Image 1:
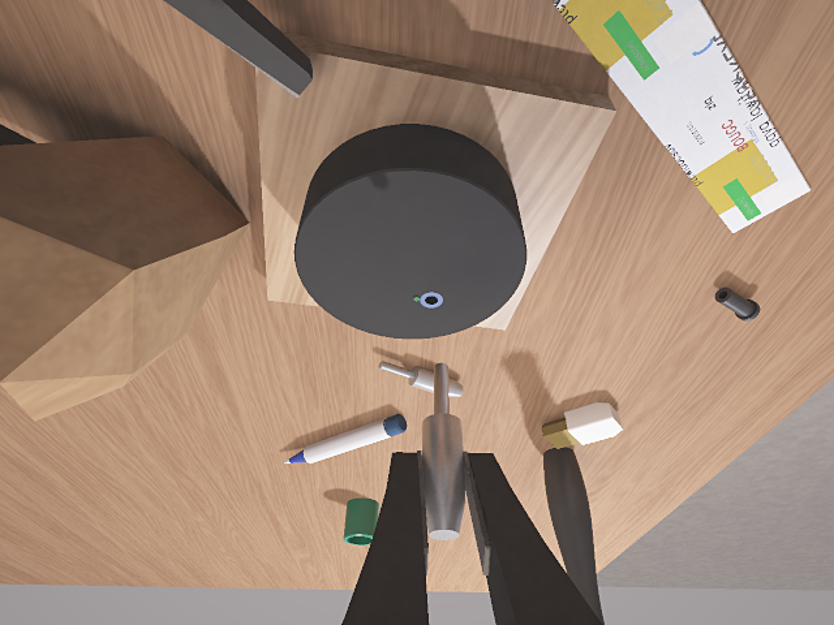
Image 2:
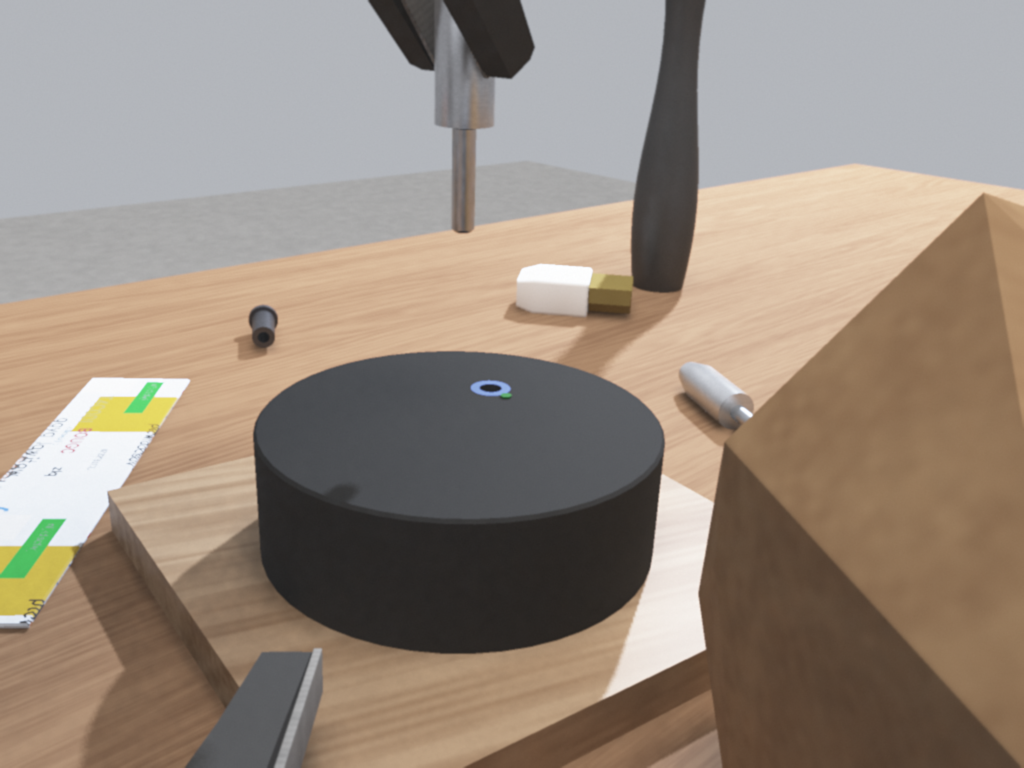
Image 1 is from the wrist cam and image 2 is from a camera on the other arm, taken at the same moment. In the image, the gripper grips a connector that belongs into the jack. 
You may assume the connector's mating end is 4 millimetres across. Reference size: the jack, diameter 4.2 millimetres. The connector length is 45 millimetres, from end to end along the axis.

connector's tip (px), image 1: [440, 365]
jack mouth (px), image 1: [431, 300]
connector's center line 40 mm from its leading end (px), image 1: [443, 512]
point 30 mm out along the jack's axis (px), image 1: [433, 377]
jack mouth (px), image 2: [490, 388]
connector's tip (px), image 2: [462, 231]
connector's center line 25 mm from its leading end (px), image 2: [465, 80]
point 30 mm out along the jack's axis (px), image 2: [496, 229]
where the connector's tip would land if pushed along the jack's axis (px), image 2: [459, 393]
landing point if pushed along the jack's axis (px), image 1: [438, 287]
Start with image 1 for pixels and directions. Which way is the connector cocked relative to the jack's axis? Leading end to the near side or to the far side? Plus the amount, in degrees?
far side, 1.3°
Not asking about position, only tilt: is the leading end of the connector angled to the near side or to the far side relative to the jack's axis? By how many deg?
far side, 1.3°
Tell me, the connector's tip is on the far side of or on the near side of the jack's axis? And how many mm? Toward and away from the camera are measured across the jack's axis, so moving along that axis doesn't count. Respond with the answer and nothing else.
near side, 6 mm
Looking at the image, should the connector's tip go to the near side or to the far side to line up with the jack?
far side
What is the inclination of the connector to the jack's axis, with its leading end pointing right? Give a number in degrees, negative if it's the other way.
0.7
